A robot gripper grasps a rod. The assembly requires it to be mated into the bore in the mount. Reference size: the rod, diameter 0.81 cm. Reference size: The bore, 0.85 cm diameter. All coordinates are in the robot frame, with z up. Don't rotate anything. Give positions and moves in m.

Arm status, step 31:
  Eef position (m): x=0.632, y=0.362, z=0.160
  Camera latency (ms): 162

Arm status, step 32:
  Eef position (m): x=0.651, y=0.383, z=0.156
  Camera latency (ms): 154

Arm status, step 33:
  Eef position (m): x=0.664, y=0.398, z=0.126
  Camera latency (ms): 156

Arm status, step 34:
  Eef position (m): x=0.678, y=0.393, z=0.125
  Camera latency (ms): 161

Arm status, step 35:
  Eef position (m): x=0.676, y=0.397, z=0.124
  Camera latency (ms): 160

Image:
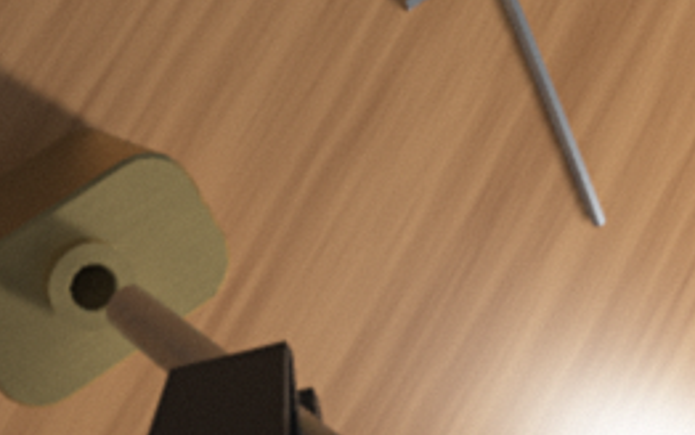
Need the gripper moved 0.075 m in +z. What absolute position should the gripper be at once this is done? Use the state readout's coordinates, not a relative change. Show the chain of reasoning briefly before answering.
Now at x=0.676, y=0.397, z=0.124
Move by x=0.000, y=0.000, z=0.075
x: 0.676 + 0.000 = 0.676
y: 0.397 + 0.000 = 0.397
z: 0.124 + 0.075 = 0.199
Final answer: x=0.676, y=0.397, z=0.199
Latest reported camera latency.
160 ms
